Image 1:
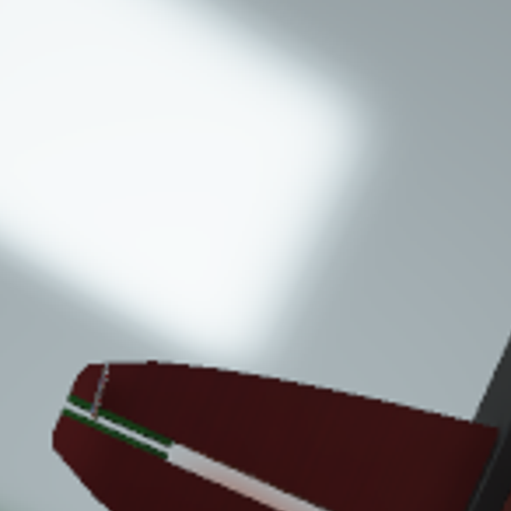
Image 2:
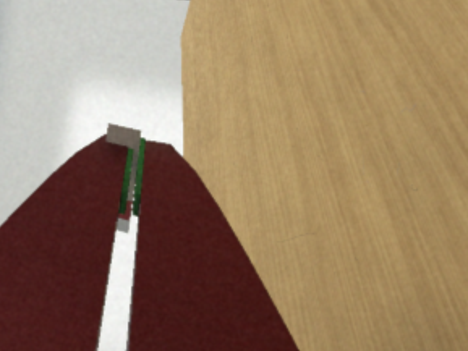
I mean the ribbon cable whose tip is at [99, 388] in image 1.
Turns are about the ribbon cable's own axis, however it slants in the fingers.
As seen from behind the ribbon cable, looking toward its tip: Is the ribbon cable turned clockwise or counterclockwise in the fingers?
Clockwise
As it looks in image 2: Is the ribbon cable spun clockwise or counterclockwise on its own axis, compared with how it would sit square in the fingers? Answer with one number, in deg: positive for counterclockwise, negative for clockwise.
-7
